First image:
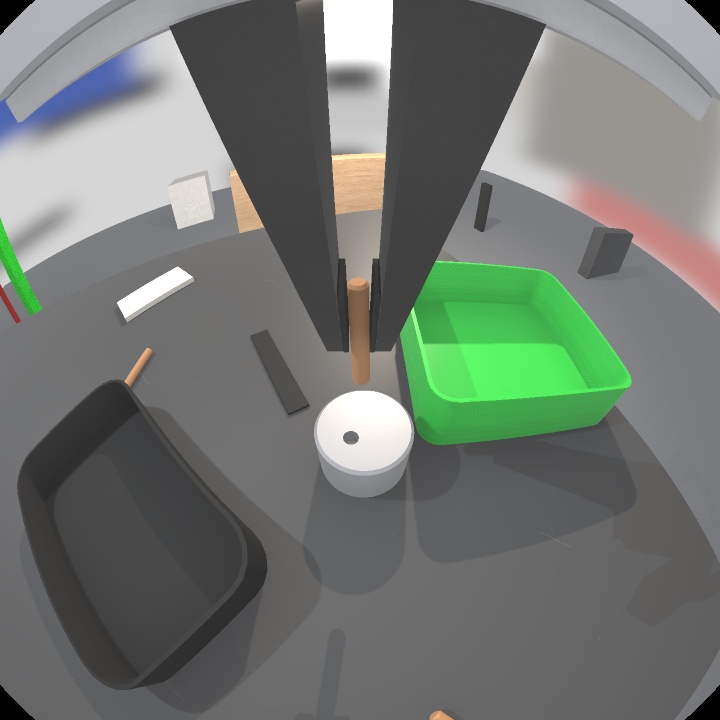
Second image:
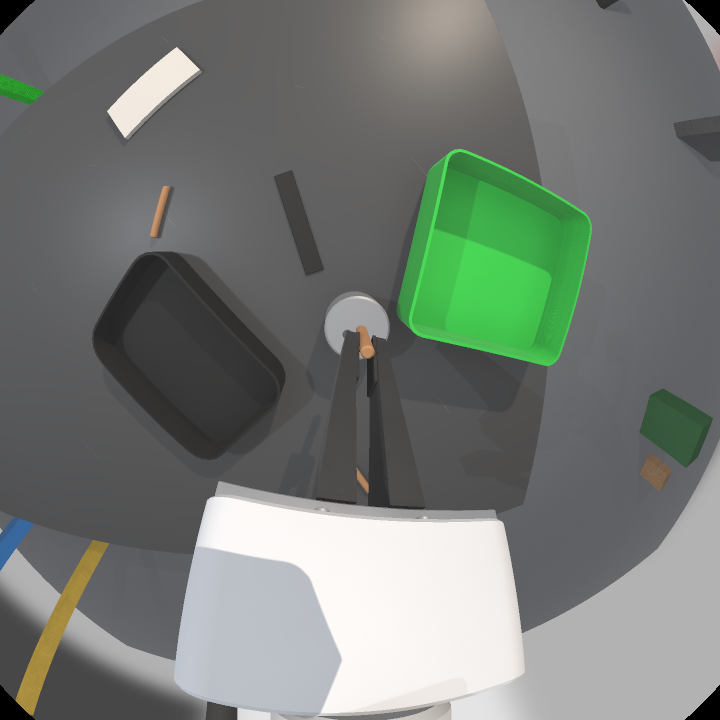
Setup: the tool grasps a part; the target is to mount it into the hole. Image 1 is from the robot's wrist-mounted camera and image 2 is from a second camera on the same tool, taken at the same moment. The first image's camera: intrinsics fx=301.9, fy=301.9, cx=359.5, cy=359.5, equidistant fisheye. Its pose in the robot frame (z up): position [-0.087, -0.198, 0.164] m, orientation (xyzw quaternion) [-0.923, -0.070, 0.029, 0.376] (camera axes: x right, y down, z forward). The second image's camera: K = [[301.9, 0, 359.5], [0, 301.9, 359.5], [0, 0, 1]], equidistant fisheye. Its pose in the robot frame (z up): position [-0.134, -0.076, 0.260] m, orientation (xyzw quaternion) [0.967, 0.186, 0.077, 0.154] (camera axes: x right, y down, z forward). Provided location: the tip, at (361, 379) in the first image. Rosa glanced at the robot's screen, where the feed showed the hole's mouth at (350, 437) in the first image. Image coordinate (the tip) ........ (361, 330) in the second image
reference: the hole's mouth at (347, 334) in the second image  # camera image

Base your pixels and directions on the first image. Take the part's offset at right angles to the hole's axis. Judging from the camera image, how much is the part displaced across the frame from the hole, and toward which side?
5.3 mm toward the right
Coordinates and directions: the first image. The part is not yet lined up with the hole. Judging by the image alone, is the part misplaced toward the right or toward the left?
Toward the right
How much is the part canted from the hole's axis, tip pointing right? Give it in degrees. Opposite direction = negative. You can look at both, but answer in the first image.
+2
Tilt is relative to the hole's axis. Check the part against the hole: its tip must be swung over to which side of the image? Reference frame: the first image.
Left
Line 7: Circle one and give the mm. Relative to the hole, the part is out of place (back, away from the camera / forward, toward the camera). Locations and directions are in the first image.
Back, away from the camera, 11.7 mm
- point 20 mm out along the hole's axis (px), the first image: (349, 415)
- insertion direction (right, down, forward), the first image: [0.00, 0.70, 0.71]
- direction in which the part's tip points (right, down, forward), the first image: [0.03, 0.69, 0.72]
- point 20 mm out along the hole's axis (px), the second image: (348, 341)
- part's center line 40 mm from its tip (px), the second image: (366, 347)
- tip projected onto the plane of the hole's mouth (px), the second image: (357, 321)
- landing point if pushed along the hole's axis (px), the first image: (361, 417)
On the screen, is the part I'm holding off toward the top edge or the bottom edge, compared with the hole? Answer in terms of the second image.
top
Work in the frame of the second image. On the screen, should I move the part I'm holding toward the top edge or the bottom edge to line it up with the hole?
bottom
